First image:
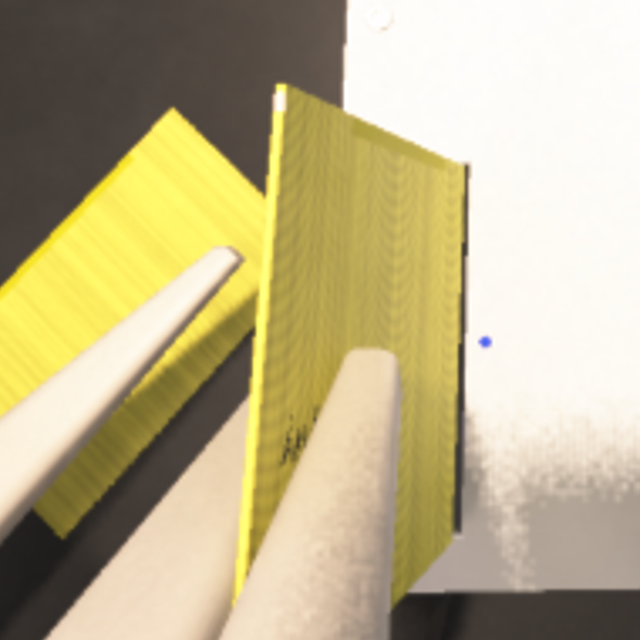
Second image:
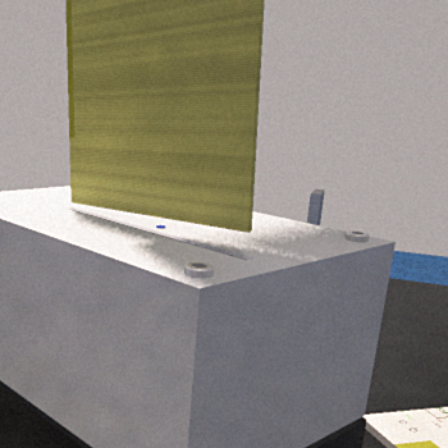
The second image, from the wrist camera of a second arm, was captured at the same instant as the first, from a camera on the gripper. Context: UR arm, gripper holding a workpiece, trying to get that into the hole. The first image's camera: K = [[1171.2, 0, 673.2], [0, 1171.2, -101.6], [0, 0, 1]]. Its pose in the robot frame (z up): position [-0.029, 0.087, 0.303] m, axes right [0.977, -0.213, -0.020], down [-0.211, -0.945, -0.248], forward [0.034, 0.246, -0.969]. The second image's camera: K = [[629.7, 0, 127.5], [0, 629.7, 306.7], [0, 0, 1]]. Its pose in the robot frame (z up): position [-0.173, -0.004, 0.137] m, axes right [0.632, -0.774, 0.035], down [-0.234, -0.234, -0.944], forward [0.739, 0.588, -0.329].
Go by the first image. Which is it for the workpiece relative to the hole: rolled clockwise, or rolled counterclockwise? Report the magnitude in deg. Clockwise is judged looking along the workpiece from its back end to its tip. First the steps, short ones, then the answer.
Across its tip, its midline runs from (449, 531) to (462, 174)
Matched to the hole, that would run from (449, 531) to (462, 174)
So it's rolled about 0°
So: 0°
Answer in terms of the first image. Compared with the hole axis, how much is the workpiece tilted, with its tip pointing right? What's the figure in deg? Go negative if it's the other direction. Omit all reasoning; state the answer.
0
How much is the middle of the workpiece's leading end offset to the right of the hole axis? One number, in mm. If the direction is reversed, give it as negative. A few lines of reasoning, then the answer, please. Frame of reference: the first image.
Tip at (456, 345), hole at (460, 342)
Gap along the axis ≈ 3.0 mm
Pushed straight in, it lands at (460, 343)
Its miss has a component of 0.0 px right
Scale that way ≈ 6.38 px/mm
Offset = 0.0 / 6.38 = 0.0 mm
So: 0.0
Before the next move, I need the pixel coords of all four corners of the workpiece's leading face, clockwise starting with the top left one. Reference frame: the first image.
(459, 174), (464, 174), (452, 531), (446, 531)
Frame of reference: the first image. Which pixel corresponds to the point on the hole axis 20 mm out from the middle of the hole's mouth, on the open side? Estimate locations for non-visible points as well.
(431, 359)
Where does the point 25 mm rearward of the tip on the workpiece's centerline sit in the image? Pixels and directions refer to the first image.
(419, 356)
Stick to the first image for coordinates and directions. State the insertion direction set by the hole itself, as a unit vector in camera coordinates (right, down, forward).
[0.02, 0.25, 0.97]
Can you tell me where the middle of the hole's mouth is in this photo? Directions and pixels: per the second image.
(146, 229)
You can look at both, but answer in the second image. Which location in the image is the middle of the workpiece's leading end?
(147, 215)
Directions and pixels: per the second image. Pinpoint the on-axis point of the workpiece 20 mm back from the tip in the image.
(148, 114)
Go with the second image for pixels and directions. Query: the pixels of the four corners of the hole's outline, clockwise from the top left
(70, 209), (76, 208), (247, 257), (242, 258)
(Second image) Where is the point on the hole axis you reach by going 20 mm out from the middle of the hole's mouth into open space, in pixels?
(151, 130)
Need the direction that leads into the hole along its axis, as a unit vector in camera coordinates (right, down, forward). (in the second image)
[-0.04, 0.94, 0.33]
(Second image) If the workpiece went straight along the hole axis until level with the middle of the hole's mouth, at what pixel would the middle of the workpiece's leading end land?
(147, 229)
